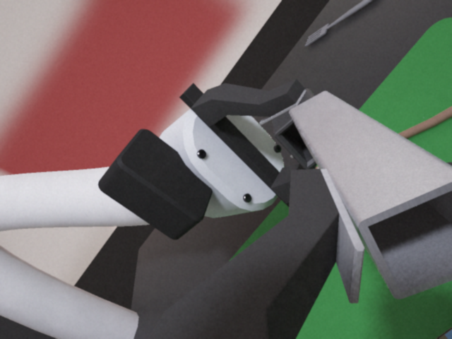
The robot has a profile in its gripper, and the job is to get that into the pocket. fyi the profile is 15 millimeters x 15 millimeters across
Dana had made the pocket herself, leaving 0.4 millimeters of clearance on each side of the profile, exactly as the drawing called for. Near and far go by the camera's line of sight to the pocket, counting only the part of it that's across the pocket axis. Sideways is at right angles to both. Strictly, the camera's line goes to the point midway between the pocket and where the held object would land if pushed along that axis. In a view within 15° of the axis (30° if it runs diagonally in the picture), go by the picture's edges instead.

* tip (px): [316, 118]
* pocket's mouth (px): [311, 136]
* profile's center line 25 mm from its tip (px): [333, 137]
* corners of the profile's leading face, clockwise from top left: [287, 110], [326, 89], [344, 126], [306, 145]
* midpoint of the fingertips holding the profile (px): [375, 188]
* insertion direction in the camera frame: [0.07, -0.43, 0.90]
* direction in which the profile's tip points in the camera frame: [0.06, -0.36, 0.93]
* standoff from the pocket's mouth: 2.5 mm
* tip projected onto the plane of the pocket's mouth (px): [314, 116]
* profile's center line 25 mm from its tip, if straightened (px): [331, 143]
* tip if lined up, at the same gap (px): [312, 139]
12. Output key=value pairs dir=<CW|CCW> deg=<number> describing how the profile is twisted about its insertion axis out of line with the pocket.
dir=CW deg=13
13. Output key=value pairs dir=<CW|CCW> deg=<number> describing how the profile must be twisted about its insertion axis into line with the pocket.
dir=CCW deg=13
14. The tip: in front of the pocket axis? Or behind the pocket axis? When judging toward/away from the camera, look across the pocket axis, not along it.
in front
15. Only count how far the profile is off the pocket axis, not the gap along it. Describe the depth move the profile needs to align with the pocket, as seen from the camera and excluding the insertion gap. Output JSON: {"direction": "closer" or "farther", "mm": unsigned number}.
{"direction": "farther", "mm": 6.6}
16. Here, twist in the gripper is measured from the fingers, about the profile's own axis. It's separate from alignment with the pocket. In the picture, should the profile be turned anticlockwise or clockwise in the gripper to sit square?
clockwise
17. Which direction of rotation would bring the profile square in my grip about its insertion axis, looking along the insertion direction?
Clockwise
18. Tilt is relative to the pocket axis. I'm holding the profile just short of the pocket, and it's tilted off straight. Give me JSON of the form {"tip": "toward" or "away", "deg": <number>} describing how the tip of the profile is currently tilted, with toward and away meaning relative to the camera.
{"tip": "away", "deg": 4}
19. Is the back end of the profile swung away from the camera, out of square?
No
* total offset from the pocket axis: 8.0 mm
